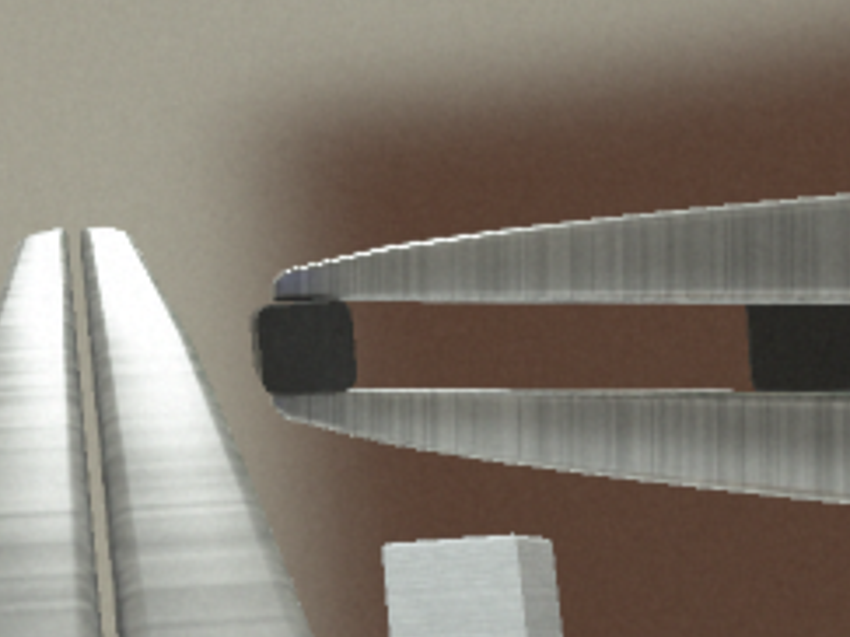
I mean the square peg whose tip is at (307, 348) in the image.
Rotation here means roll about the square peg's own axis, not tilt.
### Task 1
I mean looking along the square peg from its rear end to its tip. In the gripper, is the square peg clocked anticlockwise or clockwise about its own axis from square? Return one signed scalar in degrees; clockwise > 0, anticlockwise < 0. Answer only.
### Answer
5
